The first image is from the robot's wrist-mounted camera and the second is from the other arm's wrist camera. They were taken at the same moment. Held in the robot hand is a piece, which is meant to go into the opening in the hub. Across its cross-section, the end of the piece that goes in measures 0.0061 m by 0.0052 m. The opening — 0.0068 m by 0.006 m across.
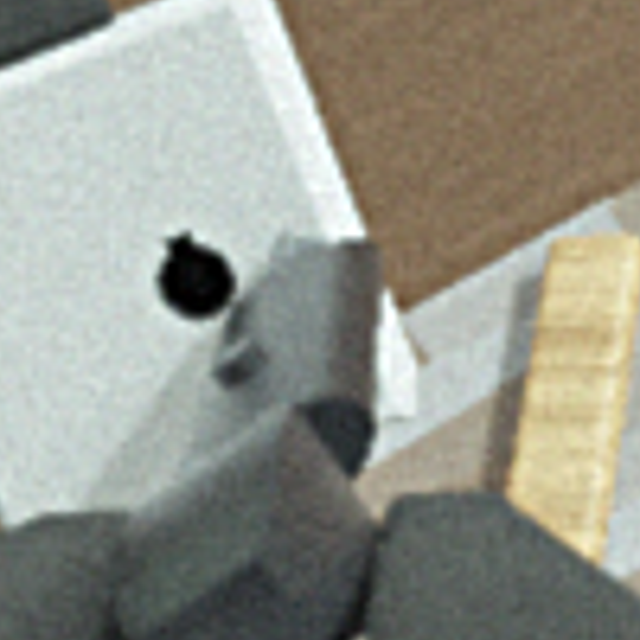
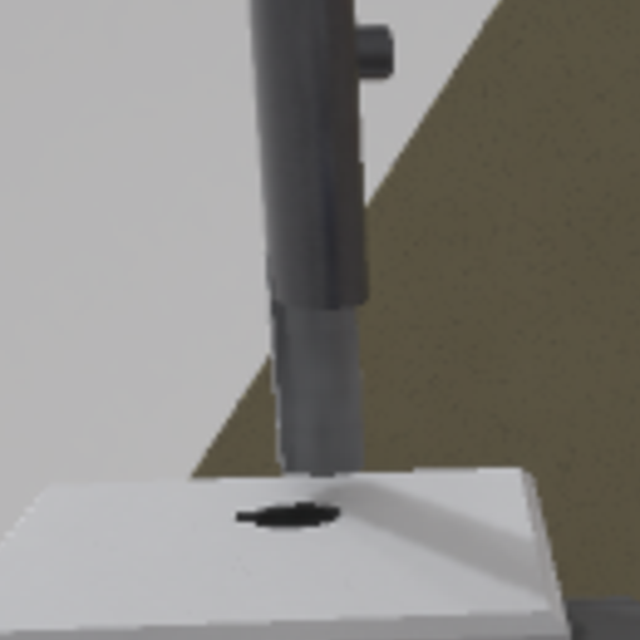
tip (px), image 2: (329, 468)
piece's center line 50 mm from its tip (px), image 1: (272, 453)
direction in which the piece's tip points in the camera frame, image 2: [0.04, 0.93, 0.35]
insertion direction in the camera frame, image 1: [-0.04, -0.34, 0.94]
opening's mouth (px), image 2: (295, 515)
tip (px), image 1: (308, 267)
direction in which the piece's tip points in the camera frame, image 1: [-0.04, -0.34, 0.94]
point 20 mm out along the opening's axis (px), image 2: (274, 207)
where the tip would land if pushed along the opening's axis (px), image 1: (309, 265)
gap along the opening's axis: 1.0 mm
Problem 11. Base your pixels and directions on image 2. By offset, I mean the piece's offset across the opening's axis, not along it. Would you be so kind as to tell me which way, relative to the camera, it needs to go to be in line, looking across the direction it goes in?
Toward the camera
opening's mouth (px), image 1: (195, 282)
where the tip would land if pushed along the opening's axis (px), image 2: (330, 481)
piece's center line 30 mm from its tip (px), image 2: (301, 18)
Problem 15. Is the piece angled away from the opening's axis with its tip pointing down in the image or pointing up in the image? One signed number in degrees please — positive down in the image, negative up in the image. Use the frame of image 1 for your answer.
0
